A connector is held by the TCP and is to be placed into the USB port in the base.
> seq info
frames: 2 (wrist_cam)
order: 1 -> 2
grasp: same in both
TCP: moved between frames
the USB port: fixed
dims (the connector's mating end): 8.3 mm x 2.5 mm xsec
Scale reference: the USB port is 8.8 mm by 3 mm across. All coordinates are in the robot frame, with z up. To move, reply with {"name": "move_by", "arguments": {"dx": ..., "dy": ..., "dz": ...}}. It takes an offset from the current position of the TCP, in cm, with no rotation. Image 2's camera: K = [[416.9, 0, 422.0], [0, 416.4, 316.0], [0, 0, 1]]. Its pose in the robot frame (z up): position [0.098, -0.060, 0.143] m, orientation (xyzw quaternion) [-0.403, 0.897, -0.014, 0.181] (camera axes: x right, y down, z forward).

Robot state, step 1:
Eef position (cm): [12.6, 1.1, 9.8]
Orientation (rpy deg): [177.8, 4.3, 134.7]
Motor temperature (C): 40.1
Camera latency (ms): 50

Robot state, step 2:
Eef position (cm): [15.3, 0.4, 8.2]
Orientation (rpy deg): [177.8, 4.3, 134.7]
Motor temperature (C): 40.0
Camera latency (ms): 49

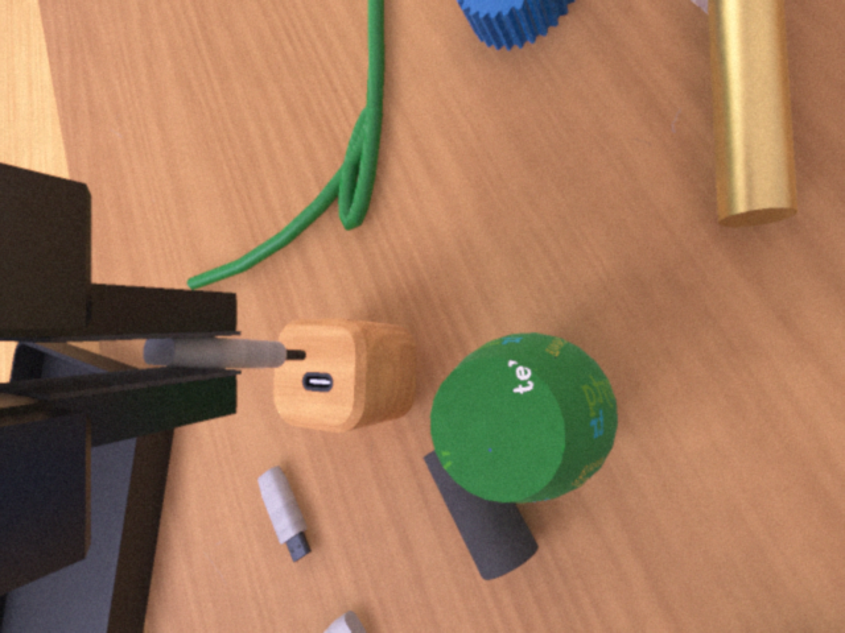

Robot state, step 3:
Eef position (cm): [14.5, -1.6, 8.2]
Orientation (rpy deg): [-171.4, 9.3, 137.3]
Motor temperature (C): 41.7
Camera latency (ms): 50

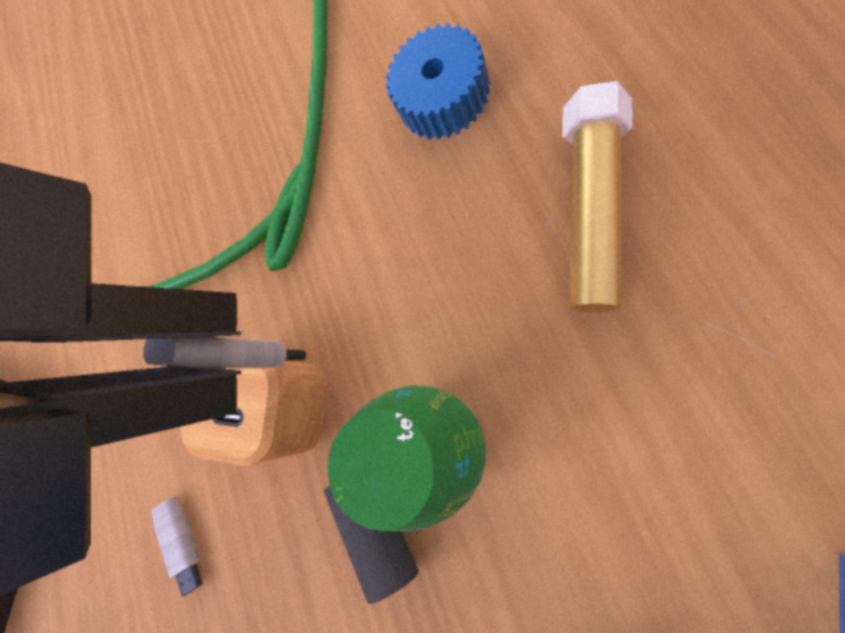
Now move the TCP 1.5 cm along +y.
{"name": "move_by", "arguments": {"dx": 0.0, "dy": 1.5, "dz": 0.0}}
